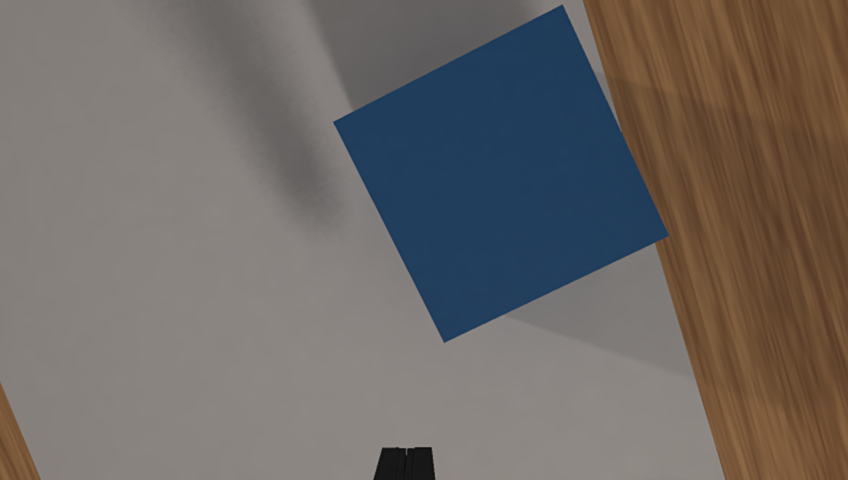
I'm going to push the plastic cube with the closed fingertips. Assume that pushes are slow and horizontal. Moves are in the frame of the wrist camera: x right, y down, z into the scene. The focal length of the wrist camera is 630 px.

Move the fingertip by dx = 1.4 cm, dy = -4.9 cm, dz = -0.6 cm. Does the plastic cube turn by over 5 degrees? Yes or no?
No

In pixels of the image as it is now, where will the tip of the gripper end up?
(464, 278)

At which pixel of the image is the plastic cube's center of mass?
(491, 177)

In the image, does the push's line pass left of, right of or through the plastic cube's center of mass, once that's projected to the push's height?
Through it
